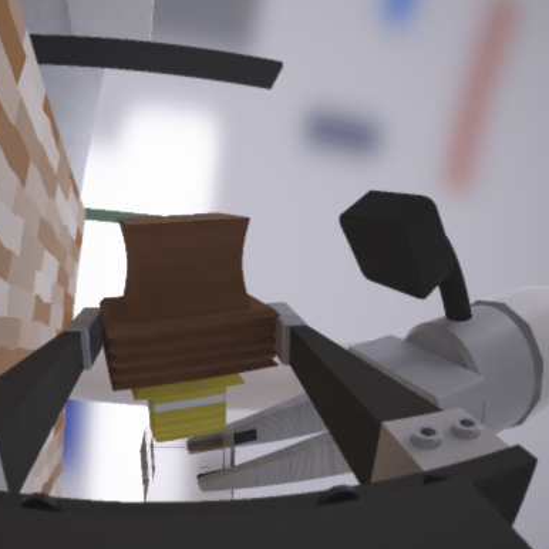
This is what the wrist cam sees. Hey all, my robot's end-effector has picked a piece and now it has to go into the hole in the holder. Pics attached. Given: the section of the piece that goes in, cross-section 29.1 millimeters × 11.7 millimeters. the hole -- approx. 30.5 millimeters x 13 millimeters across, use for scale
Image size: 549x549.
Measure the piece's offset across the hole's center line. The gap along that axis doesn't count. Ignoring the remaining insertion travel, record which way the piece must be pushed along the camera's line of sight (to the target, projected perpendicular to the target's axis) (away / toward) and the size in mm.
Away, 4.7 mm
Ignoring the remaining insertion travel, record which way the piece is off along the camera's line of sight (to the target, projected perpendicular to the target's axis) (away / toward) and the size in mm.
Toward, 4.7 mm
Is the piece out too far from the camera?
No
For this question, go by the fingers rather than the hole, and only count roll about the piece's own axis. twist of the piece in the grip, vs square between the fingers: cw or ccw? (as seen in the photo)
ccw
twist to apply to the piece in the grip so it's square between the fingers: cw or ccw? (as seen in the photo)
cw
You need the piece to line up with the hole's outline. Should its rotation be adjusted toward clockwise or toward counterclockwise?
It should be adjusted toward clockwise.
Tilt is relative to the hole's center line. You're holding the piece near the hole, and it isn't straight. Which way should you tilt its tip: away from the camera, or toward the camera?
toward
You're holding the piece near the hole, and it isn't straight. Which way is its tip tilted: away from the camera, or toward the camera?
away
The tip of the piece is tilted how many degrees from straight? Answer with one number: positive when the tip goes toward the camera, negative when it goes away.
-2°
